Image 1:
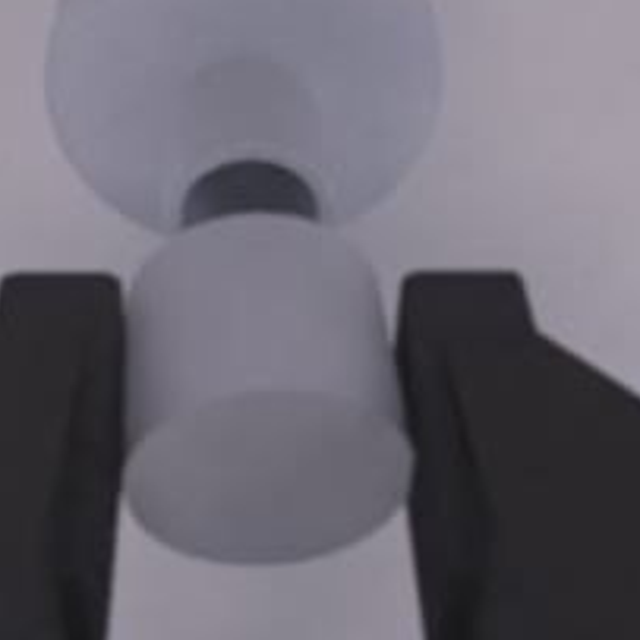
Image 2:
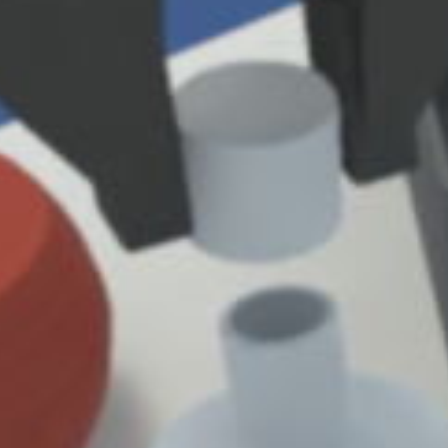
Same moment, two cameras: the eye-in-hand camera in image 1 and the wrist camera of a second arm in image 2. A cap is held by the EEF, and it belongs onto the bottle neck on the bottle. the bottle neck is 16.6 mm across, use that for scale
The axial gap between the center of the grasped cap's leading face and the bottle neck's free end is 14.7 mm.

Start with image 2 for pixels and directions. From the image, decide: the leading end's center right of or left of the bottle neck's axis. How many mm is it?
0.4 mm left
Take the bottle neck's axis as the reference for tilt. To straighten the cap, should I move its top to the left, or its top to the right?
Top to the left
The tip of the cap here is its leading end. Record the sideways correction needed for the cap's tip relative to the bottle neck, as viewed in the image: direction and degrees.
Right, 4°
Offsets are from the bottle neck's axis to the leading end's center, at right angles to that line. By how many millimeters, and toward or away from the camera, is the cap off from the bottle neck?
1.2 mm away from the camera.
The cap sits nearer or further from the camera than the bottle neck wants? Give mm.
Further, 1.2 mm.
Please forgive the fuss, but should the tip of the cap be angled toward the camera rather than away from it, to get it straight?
Yes
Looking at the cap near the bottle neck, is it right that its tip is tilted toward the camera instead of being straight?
No
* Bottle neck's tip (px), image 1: (249, 218)
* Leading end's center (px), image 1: (253, 306)
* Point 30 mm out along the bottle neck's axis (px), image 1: (259, 448)
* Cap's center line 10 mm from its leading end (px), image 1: (261, 396)
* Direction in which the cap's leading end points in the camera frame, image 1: [-0.06, -0.66, 0.75]
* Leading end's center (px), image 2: (261, 218)
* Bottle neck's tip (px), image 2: (278, 314)
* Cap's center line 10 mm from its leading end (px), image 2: (257, 156)
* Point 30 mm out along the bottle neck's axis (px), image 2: (250, 121)
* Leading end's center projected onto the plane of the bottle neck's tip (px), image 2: (274, 310)
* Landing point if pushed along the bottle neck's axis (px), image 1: (249, 207)
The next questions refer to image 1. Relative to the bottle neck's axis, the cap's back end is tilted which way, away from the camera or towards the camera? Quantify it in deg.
6 deg away
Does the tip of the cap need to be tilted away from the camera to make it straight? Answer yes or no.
yes
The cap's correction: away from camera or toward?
Away from the camera.
